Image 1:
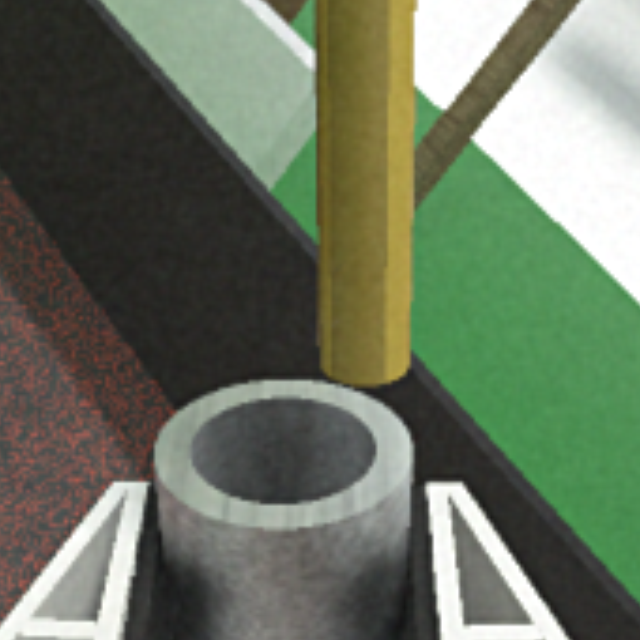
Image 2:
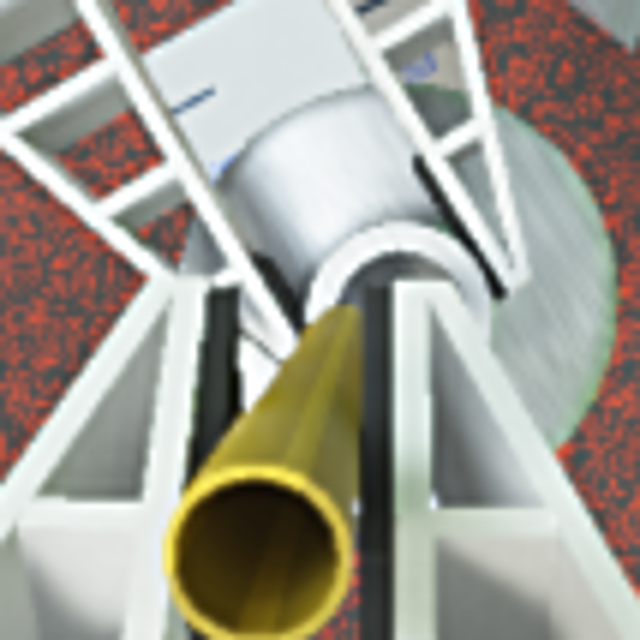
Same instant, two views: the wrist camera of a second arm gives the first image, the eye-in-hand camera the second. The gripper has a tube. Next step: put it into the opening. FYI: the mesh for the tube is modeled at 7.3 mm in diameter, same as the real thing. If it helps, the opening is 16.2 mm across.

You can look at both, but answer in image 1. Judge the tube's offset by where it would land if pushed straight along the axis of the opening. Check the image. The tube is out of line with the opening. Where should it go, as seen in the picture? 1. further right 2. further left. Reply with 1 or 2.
2
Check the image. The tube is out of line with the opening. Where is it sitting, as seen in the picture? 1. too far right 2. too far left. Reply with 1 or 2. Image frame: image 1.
1
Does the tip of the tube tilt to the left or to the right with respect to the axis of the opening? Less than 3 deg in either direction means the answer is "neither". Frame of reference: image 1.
neither
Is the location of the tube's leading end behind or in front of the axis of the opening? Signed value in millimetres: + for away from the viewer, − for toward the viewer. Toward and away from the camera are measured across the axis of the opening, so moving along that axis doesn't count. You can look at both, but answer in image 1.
-2.3
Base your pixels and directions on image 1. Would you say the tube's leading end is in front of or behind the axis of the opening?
in front
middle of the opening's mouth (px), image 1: (283, 447)
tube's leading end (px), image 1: (364, 361)
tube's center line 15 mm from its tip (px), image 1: (365, 190)
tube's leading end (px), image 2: (340, 334)
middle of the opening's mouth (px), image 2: (400, 315)
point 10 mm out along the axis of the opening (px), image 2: (400, 319)
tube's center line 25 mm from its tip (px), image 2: (335, 347)
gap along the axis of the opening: 10.1 mm
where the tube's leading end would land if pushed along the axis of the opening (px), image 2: (342, 329)
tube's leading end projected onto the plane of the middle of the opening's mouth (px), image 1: (363, 462)
